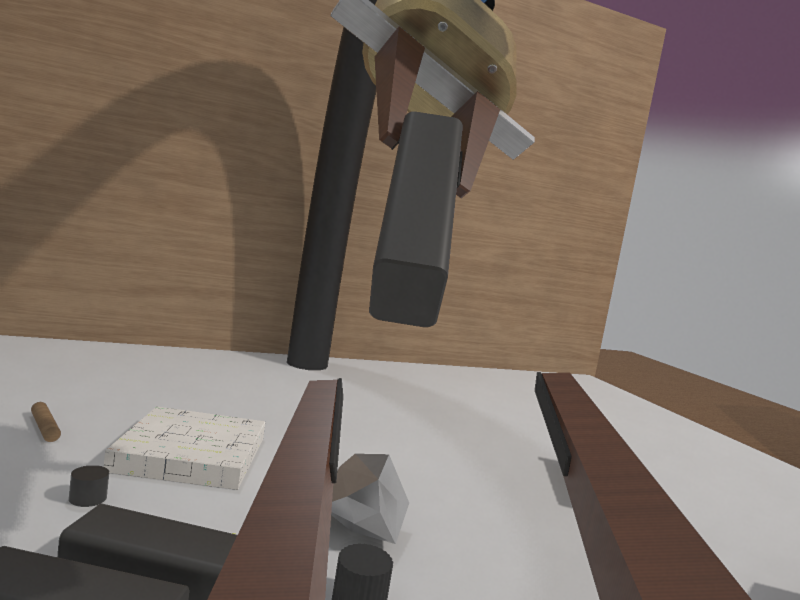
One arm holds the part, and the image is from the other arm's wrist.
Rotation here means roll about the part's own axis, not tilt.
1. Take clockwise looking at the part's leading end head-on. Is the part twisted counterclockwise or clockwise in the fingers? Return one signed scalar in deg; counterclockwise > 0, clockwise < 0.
+32
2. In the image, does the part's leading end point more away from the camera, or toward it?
Toward
